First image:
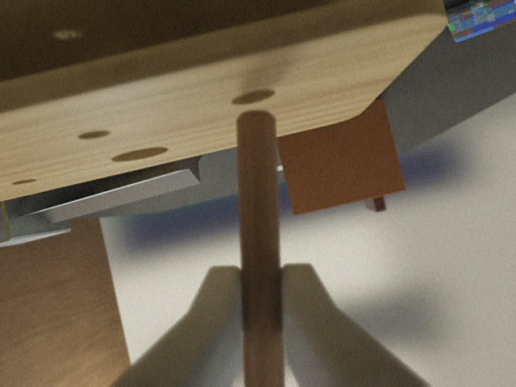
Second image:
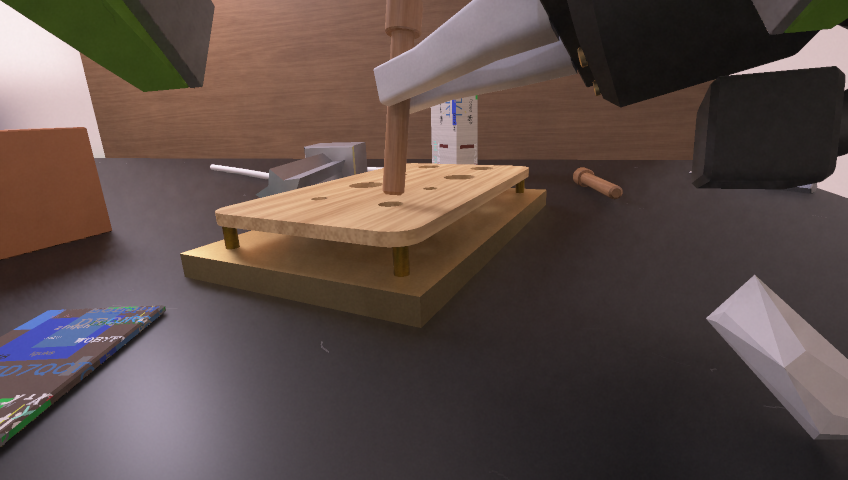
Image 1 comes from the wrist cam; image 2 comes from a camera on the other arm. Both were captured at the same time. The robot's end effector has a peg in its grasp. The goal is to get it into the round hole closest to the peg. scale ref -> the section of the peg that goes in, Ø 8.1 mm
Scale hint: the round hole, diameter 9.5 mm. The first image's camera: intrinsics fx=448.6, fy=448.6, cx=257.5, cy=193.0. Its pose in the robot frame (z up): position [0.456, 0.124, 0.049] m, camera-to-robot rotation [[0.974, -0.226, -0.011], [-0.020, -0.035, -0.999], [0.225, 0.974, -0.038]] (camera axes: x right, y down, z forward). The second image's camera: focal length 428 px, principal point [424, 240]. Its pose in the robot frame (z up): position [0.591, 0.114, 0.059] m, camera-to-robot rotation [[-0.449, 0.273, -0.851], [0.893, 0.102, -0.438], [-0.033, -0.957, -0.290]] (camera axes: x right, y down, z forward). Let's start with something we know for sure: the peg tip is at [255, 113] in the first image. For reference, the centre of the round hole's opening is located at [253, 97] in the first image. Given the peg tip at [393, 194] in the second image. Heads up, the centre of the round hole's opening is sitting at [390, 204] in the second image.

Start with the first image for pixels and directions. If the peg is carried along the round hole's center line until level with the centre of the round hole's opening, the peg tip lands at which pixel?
[251, 96]
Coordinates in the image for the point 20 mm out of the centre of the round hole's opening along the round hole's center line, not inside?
[275, 192]
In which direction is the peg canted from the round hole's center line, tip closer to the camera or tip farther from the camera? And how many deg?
farther, 1 degree
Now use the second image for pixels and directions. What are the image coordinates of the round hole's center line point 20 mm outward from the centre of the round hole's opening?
[387, 149]
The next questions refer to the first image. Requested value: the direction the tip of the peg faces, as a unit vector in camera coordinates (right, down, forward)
[-0.03, -1.00, 0.05]
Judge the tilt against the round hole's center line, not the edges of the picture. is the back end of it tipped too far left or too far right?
left
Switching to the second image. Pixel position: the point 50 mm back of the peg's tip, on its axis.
[401, 52]
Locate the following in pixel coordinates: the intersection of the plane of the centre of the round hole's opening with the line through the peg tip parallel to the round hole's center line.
[393, 204]
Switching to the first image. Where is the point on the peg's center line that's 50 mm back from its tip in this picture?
[263, 363]
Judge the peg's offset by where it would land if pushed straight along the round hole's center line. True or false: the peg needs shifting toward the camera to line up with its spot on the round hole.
False
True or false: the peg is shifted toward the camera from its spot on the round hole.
True
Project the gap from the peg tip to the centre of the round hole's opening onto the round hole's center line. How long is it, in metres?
0.003 m
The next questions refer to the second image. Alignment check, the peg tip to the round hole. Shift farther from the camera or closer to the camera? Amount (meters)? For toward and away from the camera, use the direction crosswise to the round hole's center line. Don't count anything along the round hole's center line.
0.000 m
